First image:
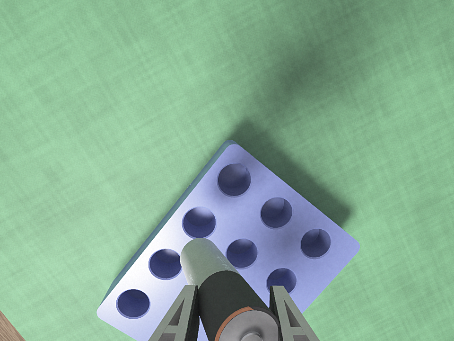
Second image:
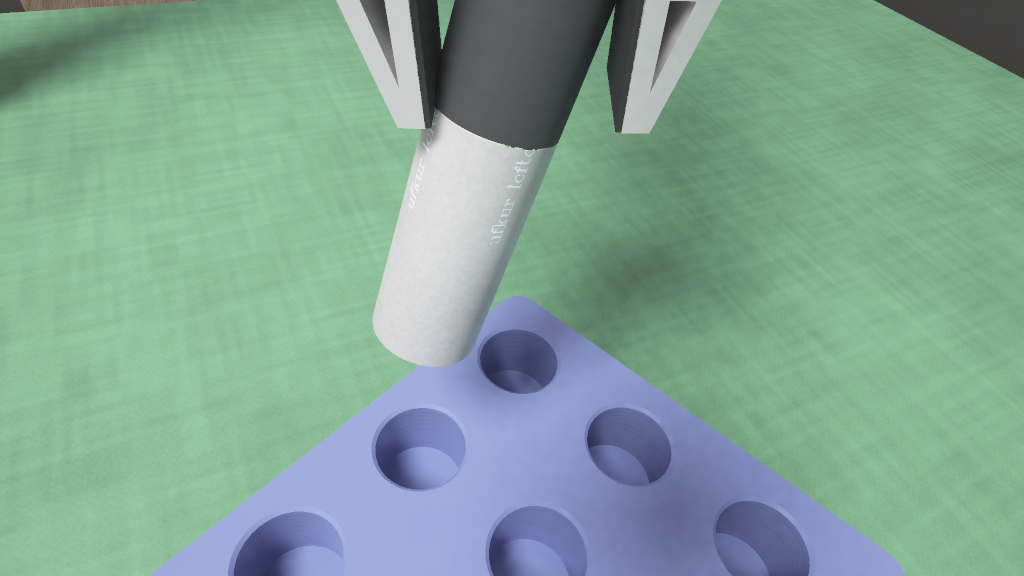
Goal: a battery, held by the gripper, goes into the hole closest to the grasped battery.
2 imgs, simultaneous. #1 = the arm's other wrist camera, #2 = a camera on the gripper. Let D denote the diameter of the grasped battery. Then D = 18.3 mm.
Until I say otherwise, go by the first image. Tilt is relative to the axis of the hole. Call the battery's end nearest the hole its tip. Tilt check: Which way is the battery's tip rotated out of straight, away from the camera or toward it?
The tip is rotated 9° away from the camera.
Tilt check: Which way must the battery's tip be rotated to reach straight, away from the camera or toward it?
The tip must be rotated 9° toward the camera.
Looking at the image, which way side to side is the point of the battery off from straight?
Left
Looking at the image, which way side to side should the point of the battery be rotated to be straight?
Right
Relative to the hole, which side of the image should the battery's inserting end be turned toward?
Right
